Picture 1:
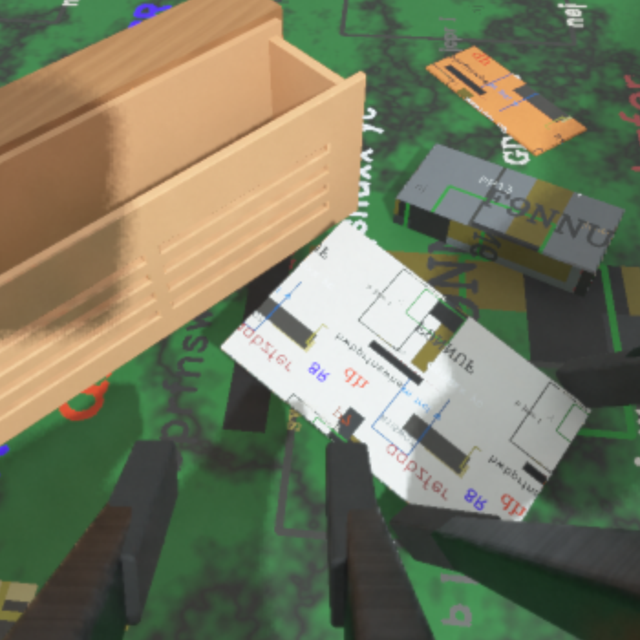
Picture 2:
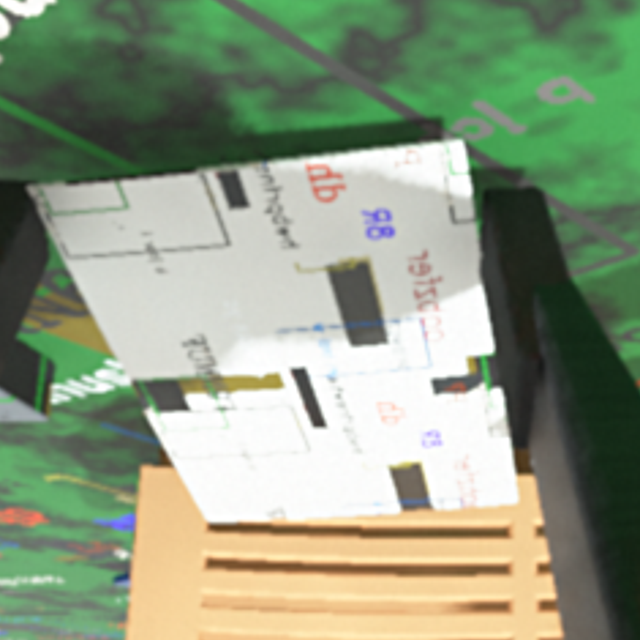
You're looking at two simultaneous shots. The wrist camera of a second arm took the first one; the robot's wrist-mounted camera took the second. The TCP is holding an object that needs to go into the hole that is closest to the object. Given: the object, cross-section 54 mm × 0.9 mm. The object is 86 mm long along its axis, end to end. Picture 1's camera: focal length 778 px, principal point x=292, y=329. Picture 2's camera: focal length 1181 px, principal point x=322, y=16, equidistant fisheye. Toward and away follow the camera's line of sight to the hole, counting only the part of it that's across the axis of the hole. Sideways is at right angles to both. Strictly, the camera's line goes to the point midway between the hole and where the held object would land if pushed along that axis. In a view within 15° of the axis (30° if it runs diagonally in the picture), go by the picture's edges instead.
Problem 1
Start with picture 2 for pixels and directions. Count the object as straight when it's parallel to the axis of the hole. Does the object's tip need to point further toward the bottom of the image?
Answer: No
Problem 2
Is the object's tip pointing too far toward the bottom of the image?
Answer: Yes
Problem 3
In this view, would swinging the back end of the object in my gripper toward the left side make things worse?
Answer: Yes
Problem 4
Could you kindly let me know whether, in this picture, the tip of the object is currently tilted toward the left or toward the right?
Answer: The tip is tilted toward the right.
